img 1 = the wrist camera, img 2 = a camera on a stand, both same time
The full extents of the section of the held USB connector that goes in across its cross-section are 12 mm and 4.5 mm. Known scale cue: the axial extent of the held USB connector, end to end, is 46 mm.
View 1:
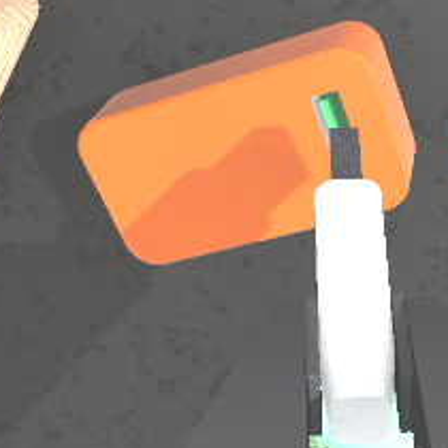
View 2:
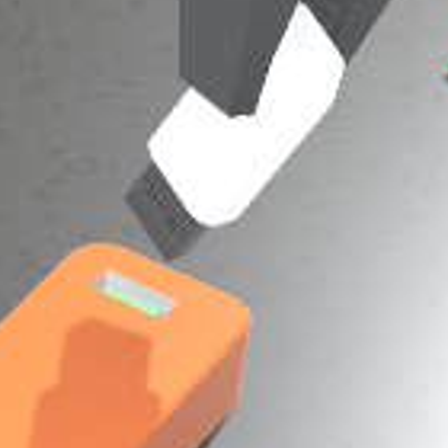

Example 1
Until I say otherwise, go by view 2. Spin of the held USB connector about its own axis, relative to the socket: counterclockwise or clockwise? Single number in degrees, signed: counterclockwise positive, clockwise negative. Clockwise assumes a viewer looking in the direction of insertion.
-19.3

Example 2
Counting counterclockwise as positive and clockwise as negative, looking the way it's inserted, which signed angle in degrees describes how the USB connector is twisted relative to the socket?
-19.3°

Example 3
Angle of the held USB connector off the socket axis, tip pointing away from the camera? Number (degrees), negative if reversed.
9.4

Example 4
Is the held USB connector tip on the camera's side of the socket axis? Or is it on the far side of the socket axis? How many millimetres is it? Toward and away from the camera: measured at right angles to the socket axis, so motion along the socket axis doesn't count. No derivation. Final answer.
far side, 2.4 mm

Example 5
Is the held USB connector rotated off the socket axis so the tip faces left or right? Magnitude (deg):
left, 22.5°
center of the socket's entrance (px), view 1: [336, 127]
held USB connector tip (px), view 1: [344, 153]
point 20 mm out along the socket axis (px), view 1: [317, 180]
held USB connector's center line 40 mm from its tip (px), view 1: [357, 381]
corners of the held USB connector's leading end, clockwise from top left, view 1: [328, 127], [358, 125], [359, 178], [331, 180]
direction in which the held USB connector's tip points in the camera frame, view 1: [-0.03, -0.80, 0.60]
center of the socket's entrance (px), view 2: [134, 293]
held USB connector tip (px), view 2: [154, 227]
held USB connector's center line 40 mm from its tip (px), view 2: [287, 62]
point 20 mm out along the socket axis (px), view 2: [147, 187]
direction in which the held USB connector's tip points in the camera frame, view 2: [-0.42, 0.51, 0.75]
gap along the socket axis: 11.1 mm
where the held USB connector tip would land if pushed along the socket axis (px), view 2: [147, 285]
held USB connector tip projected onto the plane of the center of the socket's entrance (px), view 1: [353, 125]

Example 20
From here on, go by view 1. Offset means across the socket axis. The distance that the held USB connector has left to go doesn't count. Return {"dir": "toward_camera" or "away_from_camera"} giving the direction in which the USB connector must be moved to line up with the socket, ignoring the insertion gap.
{"dir": "away_from_camera"}

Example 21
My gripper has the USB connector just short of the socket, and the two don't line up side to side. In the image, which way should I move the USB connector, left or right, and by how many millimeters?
Left, 2.6 mm

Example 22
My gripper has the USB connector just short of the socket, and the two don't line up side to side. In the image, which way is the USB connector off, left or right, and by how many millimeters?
Right, 2.6 mm
